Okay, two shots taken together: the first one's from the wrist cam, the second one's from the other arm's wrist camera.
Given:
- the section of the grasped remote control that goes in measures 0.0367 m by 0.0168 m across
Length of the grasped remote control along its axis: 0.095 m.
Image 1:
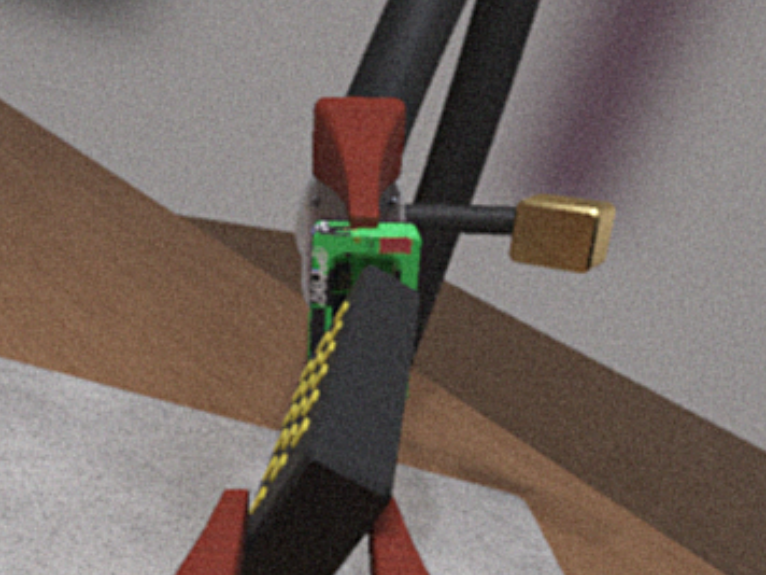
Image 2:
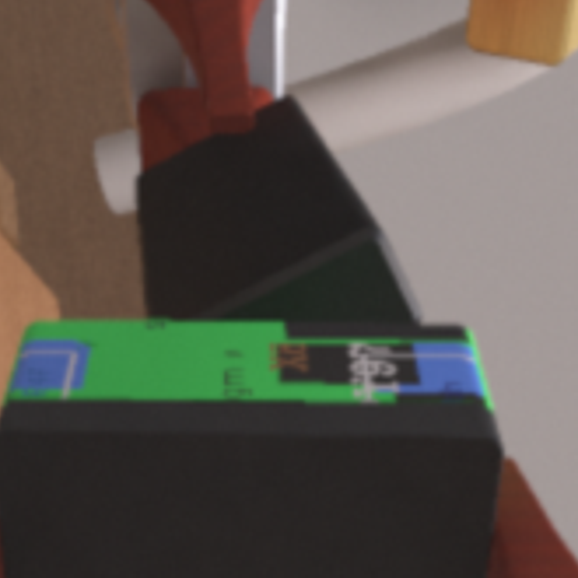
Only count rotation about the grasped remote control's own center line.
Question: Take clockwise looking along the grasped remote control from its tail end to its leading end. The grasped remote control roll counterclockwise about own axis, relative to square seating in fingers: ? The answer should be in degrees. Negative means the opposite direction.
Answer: -26

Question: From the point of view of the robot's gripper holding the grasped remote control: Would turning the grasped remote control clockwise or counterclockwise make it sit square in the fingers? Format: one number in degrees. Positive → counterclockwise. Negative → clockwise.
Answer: 26

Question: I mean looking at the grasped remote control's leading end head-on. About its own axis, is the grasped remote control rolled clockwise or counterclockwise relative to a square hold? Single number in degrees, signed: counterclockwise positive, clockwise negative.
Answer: 26

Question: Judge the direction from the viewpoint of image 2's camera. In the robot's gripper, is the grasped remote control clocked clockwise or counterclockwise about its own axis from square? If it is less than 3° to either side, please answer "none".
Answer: counterclockwise
